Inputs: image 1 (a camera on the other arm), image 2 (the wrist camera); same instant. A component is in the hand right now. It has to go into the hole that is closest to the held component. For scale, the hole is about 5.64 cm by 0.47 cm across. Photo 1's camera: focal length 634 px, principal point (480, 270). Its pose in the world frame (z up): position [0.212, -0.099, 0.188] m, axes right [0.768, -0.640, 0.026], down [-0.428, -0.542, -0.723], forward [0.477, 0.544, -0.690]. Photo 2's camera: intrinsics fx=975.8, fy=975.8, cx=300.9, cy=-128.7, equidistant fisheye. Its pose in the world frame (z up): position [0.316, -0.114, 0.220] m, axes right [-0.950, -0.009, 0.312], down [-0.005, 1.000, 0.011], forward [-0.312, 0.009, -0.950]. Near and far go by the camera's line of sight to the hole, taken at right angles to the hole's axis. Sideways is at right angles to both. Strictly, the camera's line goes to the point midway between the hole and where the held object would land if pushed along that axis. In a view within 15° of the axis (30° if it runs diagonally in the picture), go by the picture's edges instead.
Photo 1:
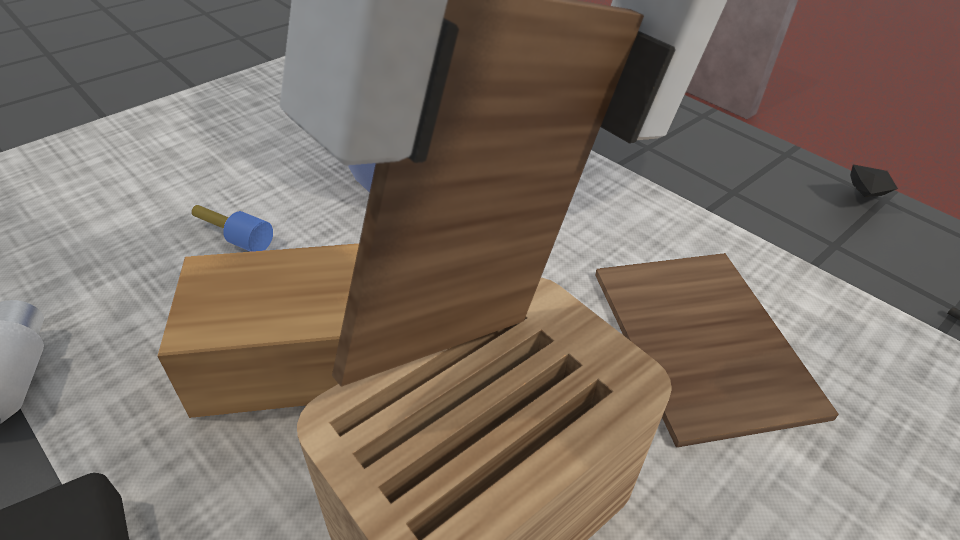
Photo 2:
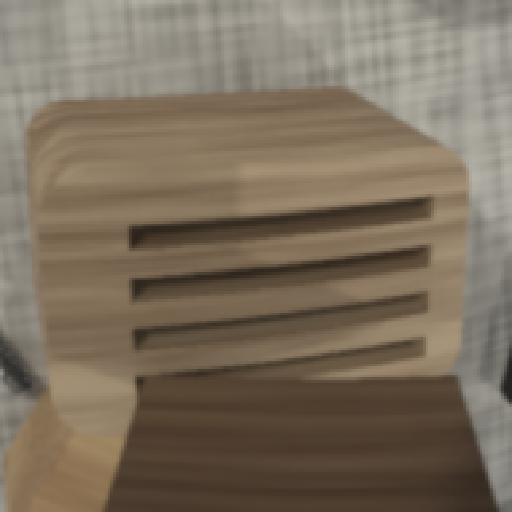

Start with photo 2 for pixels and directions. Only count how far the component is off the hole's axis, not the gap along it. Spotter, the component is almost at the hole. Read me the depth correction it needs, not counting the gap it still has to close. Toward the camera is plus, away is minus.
-1.2 mm
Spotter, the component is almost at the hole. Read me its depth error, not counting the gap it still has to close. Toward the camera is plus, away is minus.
+1.2 mm
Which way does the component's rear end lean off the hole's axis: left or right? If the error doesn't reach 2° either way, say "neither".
left
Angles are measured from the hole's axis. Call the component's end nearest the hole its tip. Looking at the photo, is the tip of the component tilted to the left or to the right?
To the right.
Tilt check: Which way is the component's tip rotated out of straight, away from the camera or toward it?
The tip is rotated 9° away from the camera.
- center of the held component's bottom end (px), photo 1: (439, 345)
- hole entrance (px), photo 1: (435, 365)
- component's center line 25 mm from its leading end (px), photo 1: (466, 257)
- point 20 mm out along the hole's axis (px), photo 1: (433, 310)
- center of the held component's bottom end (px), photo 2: (301, 386)
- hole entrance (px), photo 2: (287, 369)
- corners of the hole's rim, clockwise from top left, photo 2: (135, 376), (426, 336), (425, 357), (137, 398)
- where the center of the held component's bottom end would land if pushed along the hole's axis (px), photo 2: (286, 364)
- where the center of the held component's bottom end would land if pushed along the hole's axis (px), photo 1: (439, 368)
